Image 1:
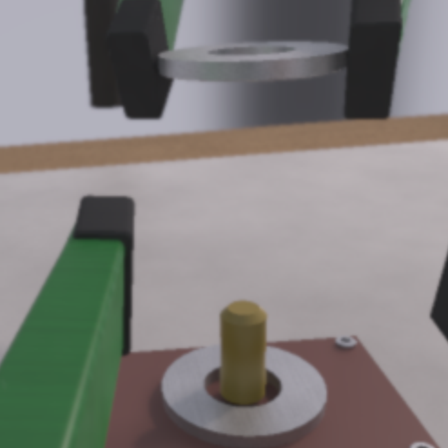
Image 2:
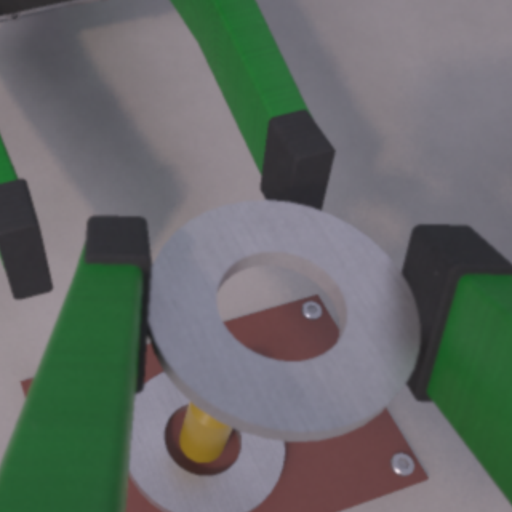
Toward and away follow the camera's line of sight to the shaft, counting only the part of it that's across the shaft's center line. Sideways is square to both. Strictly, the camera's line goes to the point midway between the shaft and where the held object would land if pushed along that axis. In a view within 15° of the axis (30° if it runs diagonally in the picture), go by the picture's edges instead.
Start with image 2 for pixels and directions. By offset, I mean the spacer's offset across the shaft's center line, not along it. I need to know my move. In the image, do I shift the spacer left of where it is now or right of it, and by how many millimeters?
Left of it, 4.9 mm
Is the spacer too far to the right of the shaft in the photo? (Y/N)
Y
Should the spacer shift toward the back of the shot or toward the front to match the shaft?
Toward the back
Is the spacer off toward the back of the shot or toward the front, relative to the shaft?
Toward the front
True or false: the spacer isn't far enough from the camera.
True
